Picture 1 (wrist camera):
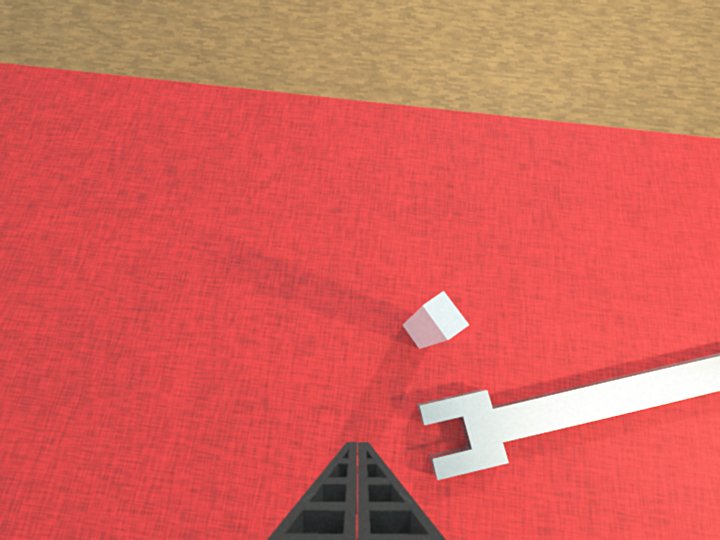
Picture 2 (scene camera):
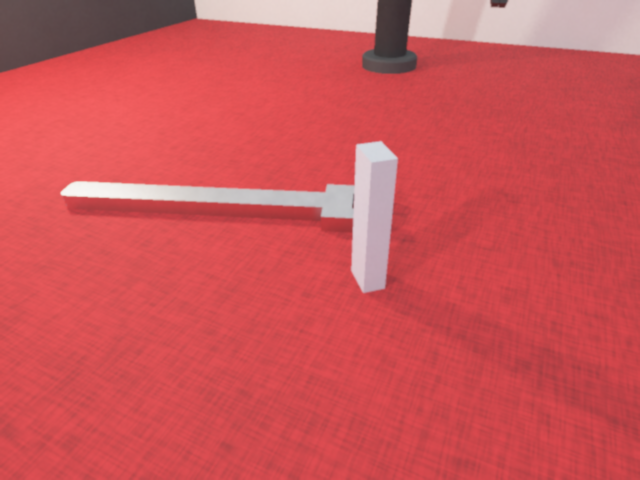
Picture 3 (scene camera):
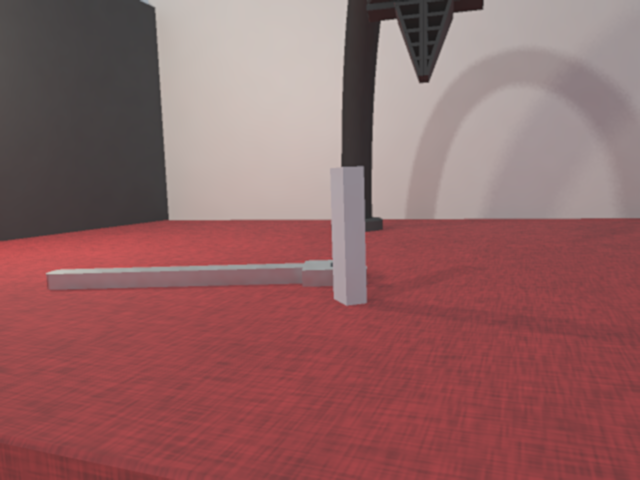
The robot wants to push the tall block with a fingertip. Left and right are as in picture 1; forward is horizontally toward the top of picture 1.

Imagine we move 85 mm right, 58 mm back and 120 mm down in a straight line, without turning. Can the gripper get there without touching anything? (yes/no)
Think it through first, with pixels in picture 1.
Path of the gripper's tip: [357, 458] to [491, 511]
Height above the table: 162 mm to 42 mm
Nothing is in the way.
Answer: yes
